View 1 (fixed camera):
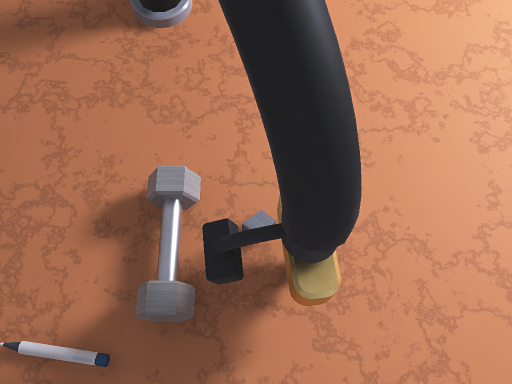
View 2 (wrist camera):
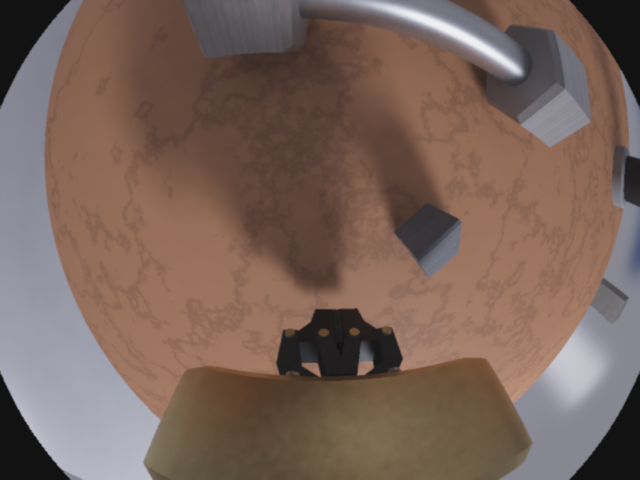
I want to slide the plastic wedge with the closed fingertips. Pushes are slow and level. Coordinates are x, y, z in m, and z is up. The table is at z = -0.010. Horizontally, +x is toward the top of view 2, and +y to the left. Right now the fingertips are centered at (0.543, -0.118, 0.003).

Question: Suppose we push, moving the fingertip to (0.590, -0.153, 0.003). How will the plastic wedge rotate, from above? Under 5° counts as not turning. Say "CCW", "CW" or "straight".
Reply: CW

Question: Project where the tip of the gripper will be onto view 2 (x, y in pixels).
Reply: (414, 239)
